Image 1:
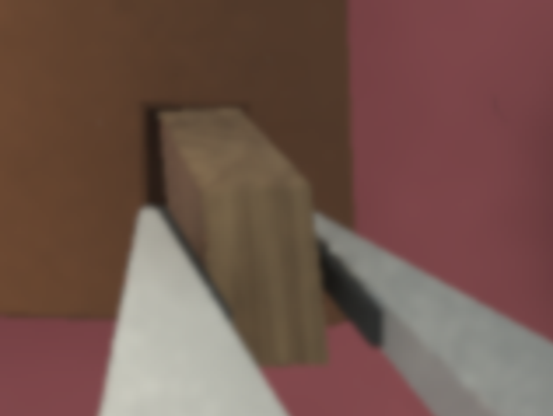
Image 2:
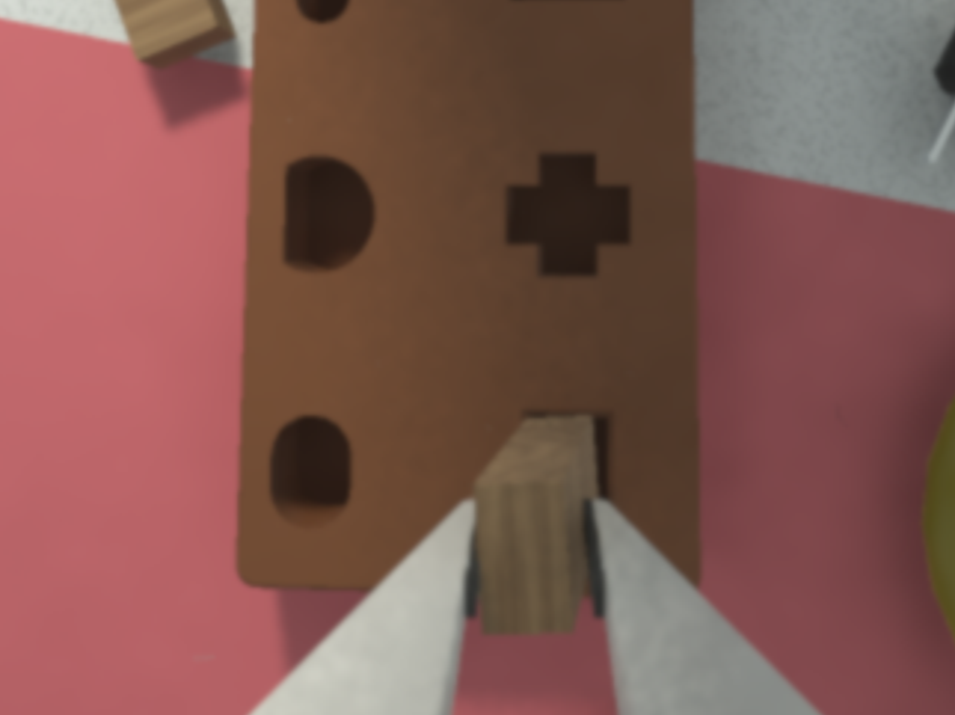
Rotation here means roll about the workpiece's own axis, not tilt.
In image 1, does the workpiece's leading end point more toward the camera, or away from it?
away

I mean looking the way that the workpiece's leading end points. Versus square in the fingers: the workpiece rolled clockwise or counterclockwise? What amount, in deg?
4° counterclockwise

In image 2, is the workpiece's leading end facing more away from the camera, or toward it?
away
